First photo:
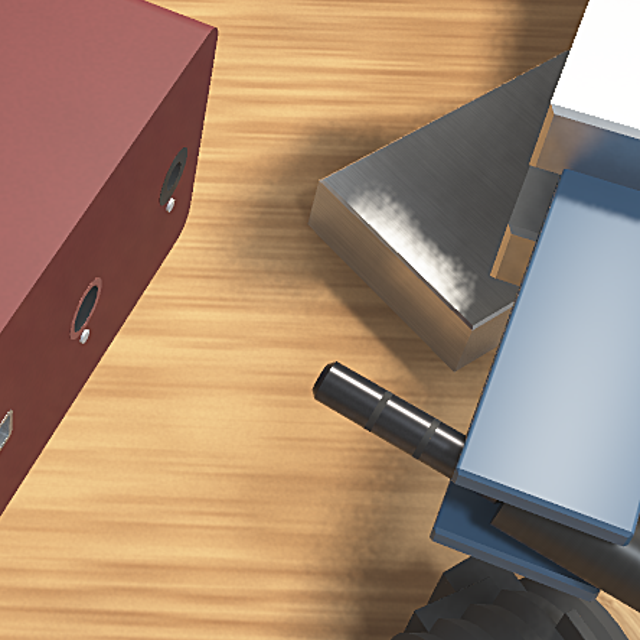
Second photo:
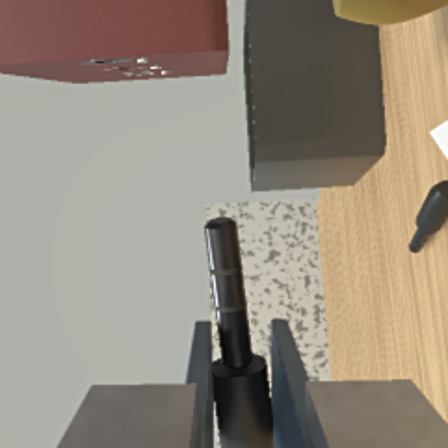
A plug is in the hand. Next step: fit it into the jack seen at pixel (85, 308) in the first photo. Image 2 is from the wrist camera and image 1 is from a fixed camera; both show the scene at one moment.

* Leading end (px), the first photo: x=320, y=376
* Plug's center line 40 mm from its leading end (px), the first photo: x=578, y=527
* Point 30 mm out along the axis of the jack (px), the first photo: x=292, y=402
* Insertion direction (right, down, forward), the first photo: [-0.87, -0.40, 0.30]
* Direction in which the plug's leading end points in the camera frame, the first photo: [-0.82, -0.49, 0.29]
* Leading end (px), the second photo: x=219, y=219
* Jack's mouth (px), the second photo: x=125, y=68
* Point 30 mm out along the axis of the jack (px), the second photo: x=137, y=214
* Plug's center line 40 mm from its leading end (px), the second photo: x=243, y=409
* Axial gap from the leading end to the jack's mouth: 29.7 mm
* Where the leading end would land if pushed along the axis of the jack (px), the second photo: x=210, y=58
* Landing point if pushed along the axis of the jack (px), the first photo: x=135, y=295
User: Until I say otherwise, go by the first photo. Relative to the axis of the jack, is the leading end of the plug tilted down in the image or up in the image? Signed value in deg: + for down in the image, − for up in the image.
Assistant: -6
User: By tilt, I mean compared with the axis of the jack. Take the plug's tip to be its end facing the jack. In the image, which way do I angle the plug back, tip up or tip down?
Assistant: Tip down
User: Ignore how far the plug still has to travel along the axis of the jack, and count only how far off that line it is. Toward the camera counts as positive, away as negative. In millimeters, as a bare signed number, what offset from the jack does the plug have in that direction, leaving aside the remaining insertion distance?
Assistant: -24.6
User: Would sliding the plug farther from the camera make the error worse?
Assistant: Yes
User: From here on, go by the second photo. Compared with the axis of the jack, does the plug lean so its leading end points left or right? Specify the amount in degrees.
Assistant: Left, 4°
